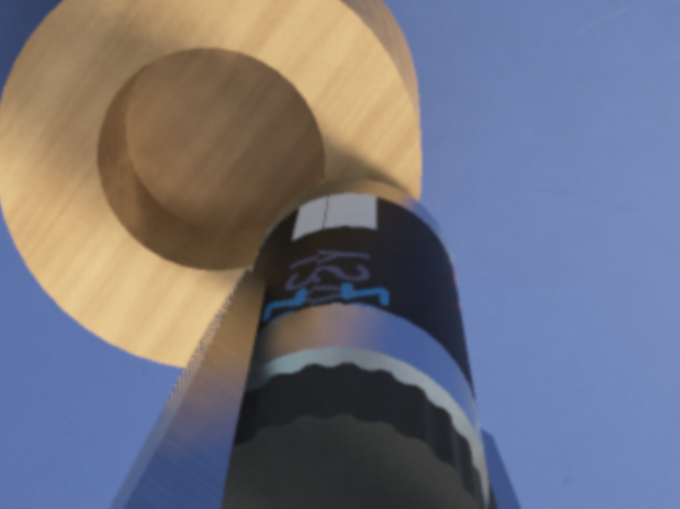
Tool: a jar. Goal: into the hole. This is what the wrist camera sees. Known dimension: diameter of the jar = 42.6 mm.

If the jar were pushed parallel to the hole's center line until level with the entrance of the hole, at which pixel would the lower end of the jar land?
[355, 265]
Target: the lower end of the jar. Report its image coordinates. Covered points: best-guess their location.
[355, 270]
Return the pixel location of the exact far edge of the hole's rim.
[177, 264]
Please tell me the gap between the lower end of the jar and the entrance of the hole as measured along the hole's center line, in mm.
2.4
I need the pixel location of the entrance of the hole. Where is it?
[210, 160]
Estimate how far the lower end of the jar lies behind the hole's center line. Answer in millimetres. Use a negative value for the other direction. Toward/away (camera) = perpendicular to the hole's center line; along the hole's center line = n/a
12.1
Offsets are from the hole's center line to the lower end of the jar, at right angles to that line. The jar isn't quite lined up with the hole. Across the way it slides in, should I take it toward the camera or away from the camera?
toward
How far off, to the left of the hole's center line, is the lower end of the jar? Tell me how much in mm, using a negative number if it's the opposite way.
-37.5
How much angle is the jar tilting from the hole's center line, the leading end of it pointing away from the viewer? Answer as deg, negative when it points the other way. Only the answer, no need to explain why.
1
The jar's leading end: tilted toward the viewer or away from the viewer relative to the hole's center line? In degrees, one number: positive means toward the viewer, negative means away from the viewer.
-1
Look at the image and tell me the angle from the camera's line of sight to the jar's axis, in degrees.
25
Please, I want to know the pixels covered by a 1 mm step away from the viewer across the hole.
4.4
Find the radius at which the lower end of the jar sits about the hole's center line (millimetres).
39.4
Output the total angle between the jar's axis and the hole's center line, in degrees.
1
